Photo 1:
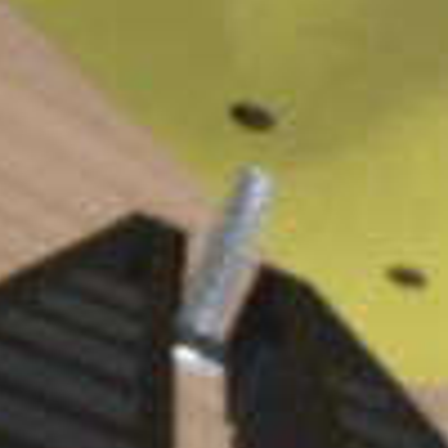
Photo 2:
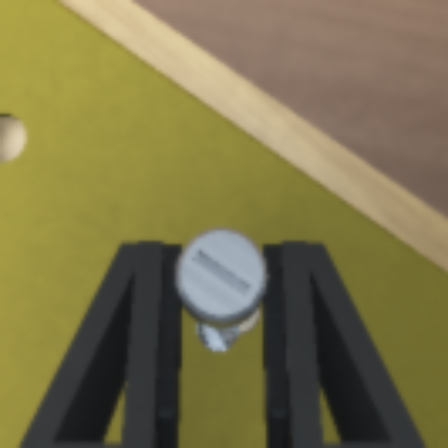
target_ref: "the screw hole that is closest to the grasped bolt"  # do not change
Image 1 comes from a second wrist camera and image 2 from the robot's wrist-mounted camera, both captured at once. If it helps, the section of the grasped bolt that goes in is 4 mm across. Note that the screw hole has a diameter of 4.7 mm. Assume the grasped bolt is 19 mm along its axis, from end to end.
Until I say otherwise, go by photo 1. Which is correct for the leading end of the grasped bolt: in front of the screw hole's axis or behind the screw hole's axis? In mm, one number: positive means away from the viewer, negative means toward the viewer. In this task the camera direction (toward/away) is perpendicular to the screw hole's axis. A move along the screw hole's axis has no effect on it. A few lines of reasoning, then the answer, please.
Leading end at [255, 175], screw hole at [252, 117]
Gap along the axis ≈ 6.8 mm
Pushed straight in, it lands at [276, 118]
Its miss has a component of 8.1 px toward the viewer
Scale that way ≈ 5.7 px/mm
Offset = 8.1 / 5.7 = 1.4 mm
Answer: -1.4
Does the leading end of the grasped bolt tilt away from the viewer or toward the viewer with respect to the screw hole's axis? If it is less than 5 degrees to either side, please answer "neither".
Toward
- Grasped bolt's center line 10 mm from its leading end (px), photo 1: [216, 273]
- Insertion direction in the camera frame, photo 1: [0.31, -0.84, 0.46]
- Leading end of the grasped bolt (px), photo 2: [218, 329]
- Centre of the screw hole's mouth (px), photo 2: [237, 308]
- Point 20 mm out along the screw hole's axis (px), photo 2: [245, 312]
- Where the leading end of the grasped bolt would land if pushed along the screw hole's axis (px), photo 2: [216, 327]
